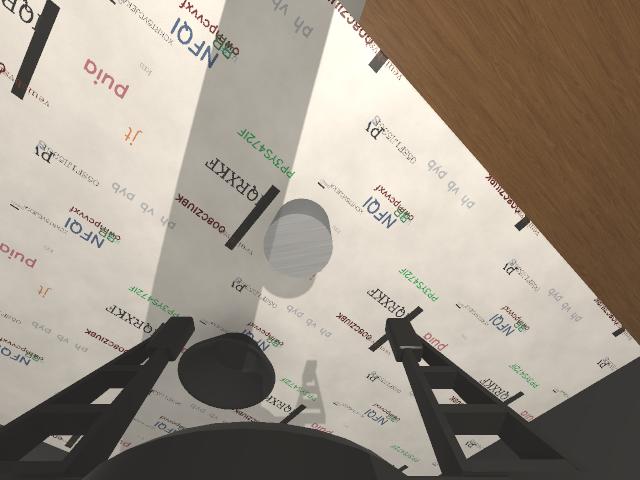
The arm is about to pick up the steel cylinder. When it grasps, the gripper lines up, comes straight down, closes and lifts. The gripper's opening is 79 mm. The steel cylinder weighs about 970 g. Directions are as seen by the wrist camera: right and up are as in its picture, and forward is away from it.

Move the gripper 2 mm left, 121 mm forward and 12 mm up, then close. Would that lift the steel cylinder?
No.

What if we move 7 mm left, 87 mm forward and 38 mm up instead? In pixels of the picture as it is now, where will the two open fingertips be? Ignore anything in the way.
(242, 235) and (347, 236)

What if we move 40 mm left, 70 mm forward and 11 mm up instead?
(187, 274) and (302, 275)

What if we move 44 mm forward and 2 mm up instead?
(231, 294) and (366, 295)

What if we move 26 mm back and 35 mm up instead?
(153, 237) and (406, 240)
